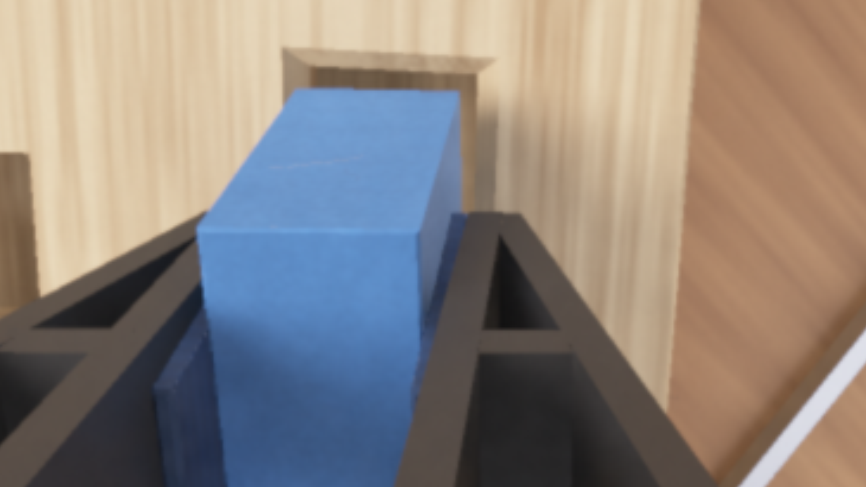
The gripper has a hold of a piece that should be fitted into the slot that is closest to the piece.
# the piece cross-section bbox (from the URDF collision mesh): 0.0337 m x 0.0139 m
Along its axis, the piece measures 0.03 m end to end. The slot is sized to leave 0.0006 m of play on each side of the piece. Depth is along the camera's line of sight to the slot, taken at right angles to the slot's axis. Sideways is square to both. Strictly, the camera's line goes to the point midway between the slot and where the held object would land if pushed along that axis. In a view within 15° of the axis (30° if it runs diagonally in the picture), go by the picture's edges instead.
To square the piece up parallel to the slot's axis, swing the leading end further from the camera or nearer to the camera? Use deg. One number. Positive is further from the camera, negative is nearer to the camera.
5

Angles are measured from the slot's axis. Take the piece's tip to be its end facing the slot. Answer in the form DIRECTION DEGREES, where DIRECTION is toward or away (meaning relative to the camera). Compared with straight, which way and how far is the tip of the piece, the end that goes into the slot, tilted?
toward 5

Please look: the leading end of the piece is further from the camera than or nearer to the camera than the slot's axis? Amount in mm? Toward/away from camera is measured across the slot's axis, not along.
0.0 mm

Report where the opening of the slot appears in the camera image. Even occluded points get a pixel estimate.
(389, 257)

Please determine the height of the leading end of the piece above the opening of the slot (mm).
1.8 mm

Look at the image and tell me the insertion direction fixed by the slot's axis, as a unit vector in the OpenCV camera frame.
[-0.09, -0.27, 0.96]

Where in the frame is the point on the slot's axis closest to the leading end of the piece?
(387, 264)

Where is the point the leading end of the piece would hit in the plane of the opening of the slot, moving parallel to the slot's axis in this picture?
(389, 257)

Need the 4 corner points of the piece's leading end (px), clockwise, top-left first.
(296, 87), (459, 90), (466, 420), (320, 421)

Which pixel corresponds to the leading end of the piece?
(386, 264)

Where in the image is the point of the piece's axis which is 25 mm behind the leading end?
(336, 417)

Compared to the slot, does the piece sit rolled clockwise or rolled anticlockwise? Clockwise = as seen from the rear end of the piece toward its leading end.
anticlockwise
